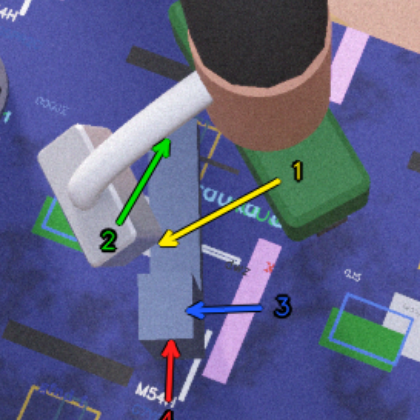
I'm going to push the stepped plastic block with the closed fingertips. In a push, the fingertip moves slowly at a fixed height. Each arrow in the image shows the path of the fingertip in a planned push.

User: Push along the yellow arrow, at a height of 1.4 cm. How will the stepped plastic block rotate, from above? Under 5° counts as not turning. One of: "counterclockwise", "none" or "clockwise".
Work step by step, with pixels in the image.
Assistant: The push goes from (278, 181) to (161, 243).
In the image, it goes mostly left.
The center of mass is at (174, 268).
The push's line passes above the center of mass.
Pushing left, above the center of mass, turns it counterclockwise.
Answer: counterclockwise
